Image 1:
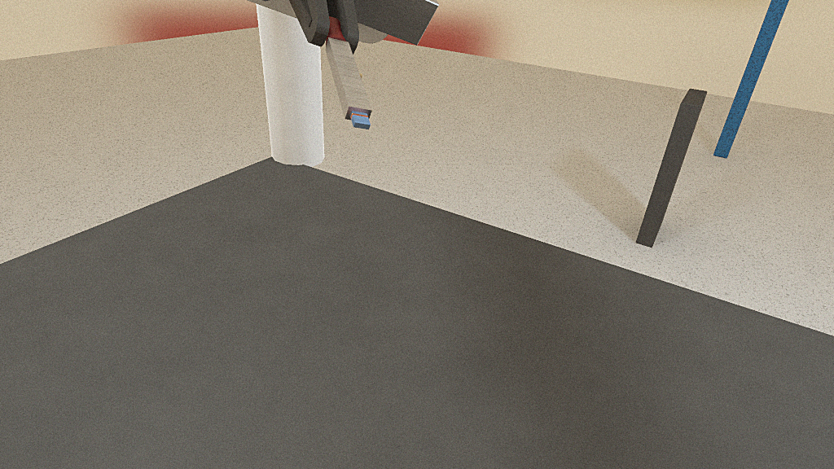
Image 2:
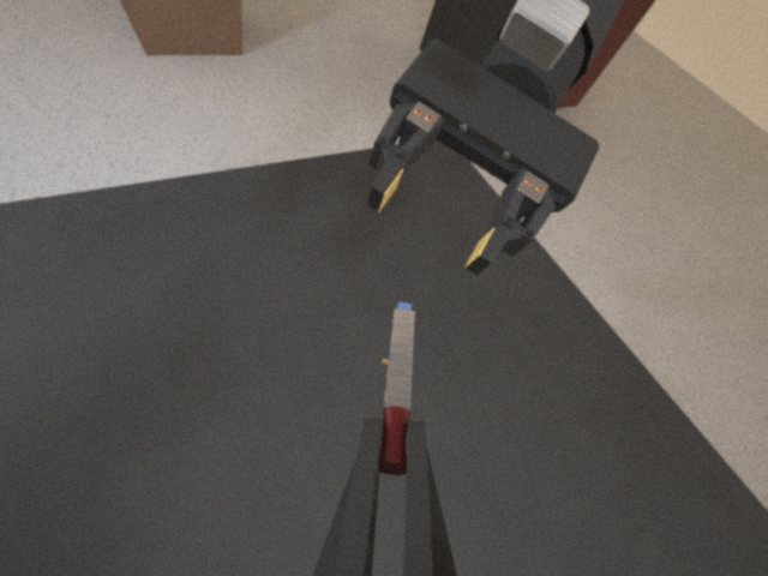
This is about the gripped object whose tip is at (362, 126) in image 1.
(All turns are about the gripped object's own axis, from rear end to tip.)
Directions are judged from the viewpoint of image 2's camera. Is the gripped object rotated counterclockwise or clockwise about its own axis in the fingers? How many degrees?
7° clockwise
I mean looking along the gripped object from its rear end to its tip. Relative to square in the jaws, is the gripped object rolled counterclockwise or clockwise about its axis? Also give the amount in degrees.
7° clockwise
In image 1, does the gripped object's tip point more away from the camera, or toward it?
toward
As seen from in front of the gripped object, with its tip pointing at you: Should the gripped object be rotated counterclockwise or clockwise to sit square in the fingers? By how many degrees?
7° clockwise
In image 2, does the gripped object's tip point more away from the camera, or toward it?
away
